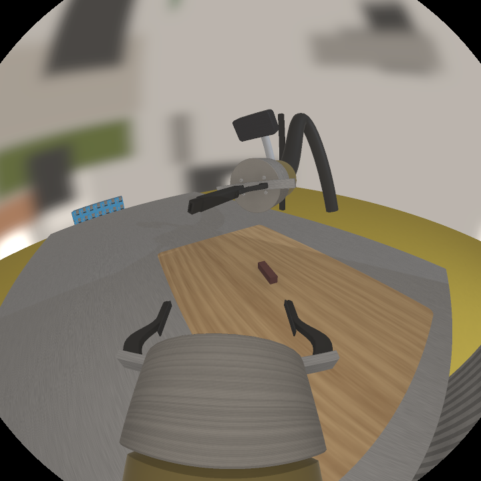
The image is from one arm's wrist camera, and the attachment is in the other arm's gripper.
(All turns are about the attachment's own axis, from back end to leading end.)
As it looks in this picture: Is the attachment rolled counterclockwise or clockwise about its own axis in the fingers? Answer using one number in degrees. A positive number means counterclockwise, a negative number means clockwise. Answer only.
-29.7

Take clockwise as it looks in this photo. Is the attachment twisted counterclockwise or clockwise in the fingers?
Clockwise

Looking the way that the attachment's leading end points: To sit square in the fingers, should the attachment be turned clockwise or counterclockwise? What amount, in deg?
Clockwise, 29.7°
